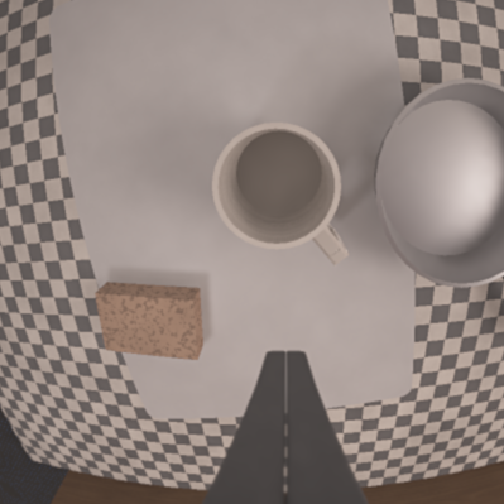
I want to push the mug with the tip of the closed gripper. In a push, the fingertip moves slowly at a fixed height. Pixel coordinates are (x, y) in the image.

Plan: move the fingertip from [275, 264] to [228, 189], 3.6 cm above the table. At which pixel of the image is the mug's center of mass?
[283, 184]

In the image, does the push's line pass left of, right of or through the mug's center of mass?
Left of it

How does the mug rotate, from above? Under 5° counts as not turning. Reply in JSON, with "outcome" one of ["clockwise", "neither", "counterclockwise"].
{"outcome": "clockwise"}
